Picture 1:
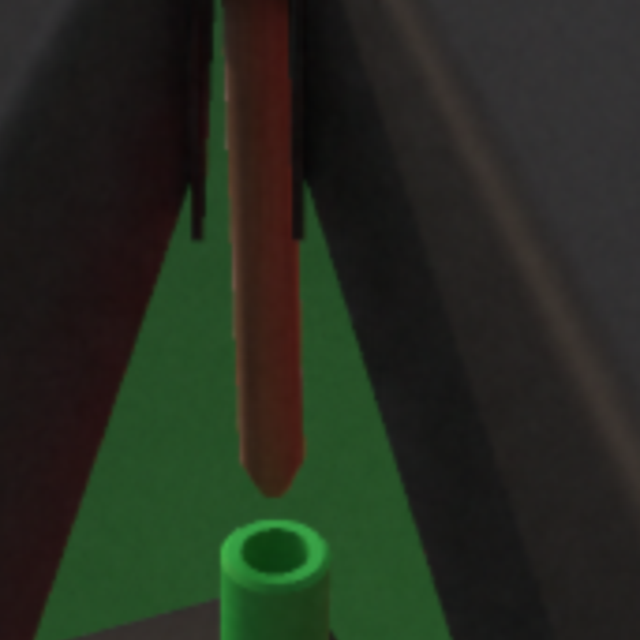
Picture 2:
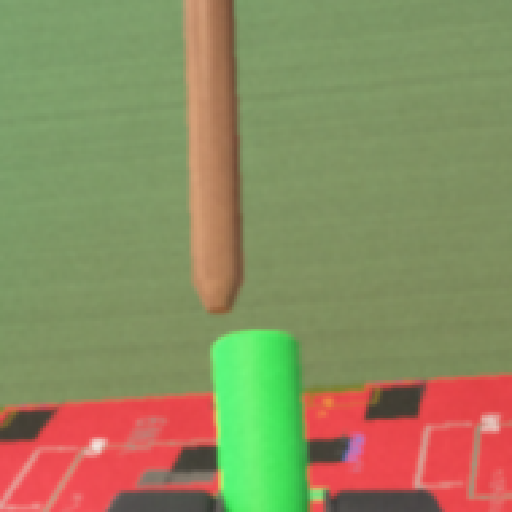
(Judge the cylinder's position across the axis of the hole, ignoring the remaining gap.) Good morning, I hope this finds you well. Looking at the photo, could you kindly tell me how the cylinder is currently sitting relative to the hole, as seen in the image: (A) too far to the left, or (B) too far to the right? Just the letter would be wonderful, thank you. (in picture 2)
A
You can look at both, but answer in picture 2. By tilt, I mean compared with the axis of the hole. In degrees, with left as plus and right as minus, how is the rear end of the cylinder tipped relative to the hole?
-2°
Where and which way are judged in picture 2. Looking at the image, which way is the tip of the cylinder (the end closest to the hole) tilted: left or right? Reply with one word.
left
